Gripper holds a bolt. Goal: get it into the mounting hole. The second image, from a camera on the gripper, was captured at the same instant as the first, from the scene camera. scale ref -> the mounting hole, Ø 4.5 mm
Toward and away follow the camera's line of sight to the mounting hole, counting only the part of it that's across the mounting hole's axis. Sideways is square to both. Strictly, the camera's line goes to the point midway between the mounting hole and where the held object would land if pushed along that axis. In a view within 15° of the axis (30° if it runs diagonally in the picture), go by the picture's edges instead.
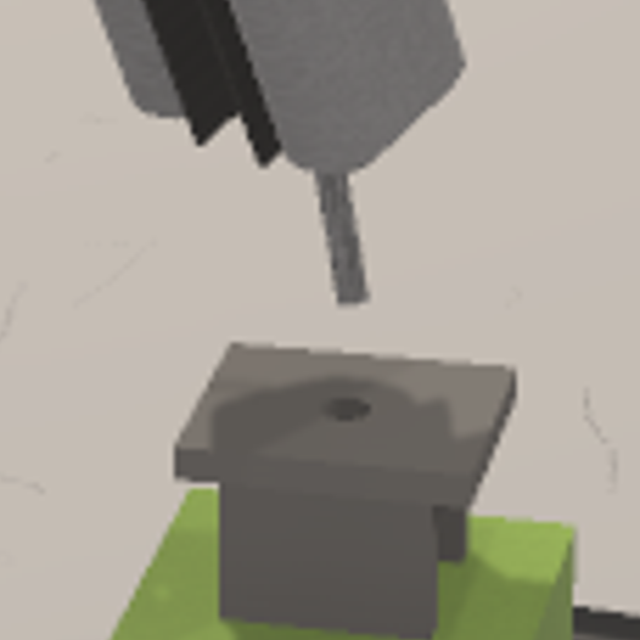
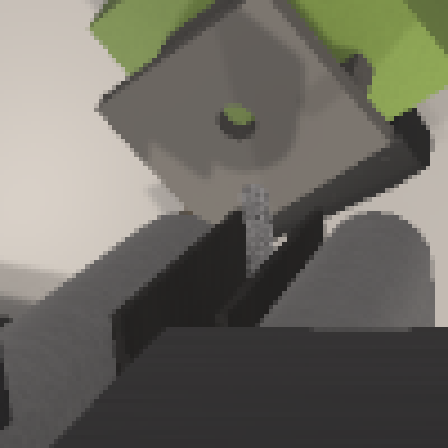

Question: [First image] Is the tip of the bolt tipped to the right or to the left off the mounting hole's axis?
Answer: right
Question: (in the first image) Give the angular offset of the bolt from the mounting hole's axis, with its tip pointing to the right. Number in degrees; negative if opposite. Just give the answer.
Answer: 10
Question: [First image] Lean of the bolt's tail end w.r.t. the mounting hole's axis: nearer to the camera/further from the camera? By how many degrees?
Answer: 12 degrees further
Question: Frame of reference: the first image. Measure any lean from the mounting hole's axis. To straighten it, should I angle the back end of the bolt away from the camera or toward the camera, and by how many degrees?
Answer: Toward the camera, 12 degrees
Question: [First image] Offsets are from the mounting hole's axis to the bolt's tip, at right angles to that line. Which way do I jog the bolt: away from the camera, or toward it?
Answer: toward
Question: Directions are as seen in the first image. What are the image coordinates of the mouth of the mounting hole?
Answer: x=345, y=409
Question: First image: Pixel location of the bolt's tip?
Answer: x=353, y=302
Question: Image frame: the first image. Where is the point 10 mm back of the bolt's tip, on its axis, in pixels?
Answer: x=333, y=191
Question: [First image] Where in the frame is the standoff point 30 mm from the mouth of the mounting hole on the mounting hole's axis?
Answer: x=348, y=88
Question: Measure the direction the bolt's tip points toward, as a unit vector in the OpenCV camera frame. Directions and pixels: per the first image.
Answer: [0.22, 0.95, 0.21]
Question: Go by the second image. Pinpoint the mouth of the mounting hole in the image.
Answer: x=236, y=122
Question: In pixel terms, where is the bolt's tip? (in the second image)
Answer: x=254, y=194
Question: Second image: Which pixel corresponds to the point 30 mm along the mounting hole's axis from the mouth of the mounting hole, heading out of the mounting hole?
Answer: x=167, y=295
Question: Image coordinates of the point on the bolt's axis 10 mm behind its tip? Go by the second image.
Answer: x=260, y=251
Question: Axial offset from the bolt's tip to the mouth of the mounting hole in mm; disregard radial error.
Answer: 8.0 mm
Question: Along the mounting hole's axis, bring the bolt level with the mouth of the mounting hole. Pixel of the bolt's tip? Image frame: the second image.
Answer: x=268, y=153
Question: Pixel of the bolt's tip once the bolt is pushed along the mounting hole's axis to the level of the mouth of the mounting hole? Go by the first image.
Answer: x=352, y=384
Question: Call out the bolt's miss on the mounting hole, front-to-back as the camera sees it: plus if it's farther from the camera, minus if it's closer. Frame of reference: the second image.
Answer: +2.3 mm
